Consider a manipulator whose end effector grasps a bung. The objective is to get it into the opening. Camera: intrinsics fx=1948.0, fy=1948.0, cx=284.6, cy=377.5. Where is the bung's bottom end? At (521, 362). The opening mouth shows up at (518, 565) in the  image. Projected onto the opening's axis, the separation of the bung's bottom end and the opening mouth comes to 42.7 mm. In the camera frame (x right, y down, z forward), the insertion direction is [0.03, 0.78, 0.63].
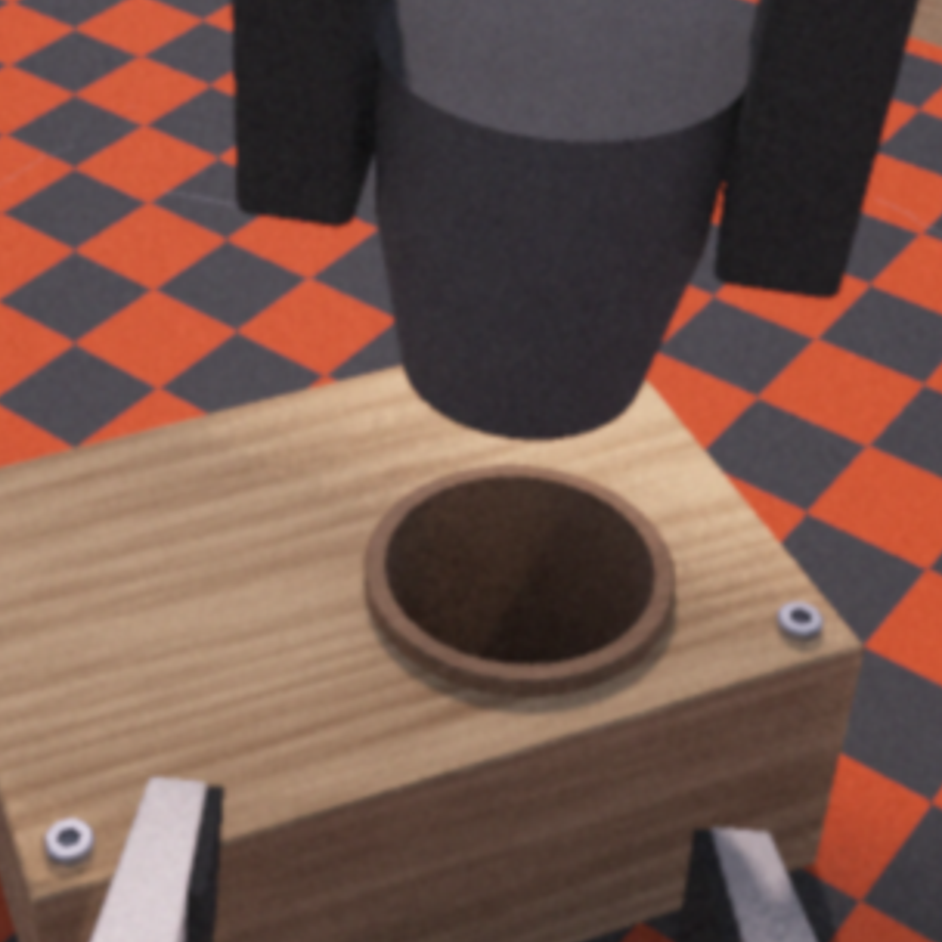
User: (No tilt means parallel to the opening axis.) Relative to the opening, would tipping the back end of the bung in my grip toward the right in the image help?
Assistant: No
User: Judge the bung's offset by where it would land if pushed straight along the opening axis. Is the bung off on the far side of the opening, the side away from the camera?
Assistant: No
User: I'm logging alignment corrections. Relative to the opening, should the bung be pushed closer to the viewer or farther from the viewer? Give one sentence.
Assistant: It should be pushed farther from the viewer.
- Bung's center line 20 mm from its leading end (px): (542, 196)
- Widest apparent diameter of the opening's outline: 270 px
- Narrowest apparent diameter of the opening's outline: 188 px
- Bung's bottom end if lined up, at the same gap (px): (537, 277)
